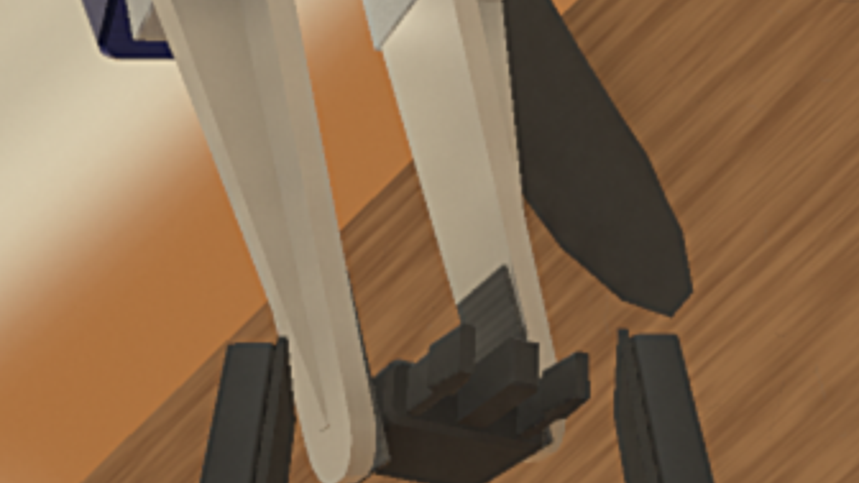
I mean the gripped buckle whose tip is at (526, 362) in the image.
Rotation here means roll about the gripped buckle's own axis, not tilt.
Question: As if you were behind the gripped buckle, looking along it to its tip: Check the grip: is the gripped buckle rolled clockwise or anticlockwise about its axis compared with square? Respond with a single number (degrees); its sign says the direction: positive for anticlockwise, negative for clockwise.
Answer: 17
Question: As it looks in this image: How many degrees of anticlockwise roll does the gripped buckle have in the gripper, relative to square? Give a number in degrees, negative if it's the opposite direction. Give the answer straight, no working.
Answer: -17
